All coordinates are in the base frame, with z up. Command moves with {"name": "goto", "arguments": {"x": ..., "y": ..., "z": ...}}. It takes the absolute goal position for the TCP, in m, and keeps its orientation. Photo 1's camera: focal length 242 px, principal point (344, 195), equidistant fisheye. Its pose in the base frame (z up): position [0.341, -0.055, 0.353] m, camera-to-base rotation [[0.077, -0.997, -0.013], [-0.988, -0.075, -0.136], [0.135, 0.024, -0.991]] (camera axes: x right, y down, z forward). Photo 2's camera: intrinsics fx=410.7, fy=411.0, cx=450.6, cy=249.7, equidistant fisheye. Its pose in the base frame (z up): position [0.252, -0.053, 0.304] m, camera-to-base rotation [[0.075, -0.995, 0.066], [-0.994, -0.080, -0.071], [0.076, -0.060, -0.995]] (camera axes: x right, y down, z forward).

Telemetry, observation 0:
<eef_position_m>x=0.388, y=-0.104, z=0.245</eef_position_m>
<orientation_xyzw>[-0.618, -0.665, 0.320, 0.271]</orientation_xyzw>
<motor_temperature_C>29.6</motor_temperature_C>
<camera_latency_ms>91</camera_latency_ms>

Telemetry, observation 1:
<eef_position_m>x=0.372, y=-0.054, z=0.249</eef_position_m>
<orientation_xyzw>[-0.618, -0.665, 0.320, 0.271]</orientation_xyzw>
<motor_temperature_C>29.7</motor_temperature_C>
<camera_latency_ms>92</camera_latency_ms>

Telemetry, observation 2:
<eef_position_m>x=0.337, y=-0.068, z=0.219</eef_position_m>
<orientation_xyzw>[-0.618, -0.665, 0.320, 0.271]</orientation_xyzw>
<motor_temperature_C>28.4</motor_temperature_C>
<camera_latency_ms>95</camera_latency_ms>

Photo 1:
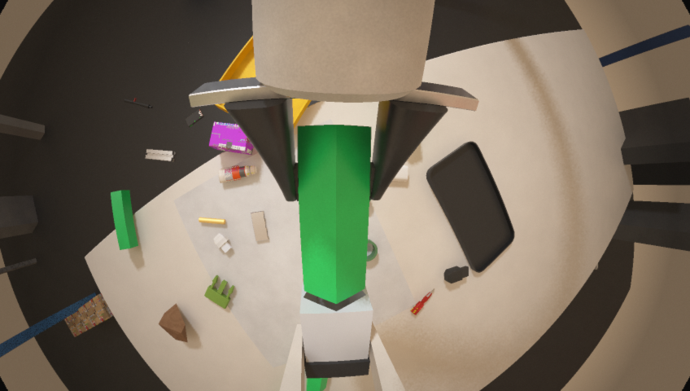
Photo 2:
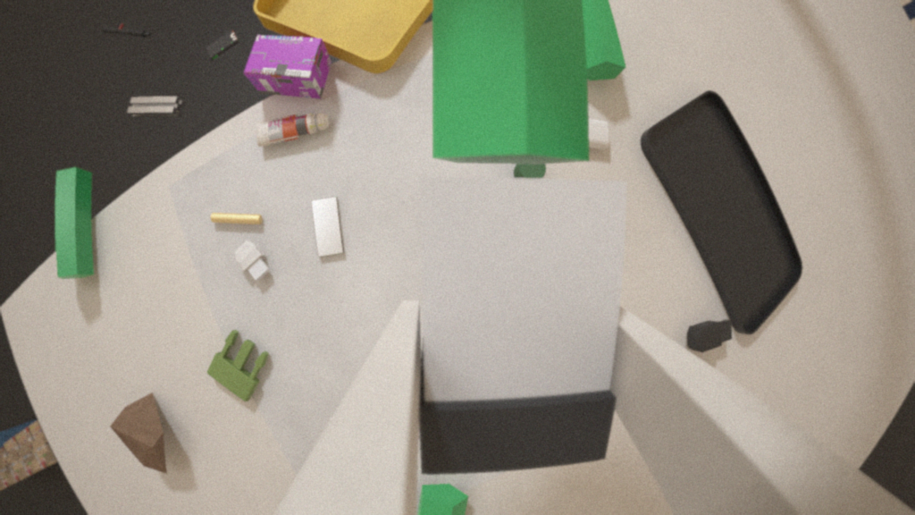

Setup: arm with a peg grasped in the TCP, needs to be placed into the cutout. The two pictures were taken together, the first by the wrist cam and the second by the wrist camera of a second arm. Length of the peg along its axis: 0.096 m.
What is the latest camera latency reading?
95 ms
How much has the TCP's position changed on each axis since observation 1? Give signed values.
x=-0.035, y=-0.014, z=-0.030
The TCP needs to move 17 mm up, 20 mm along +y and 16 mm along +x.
{"name": "goto", "arguments": {"x": 0.353, "y": -0.048, "z": 0.236}}
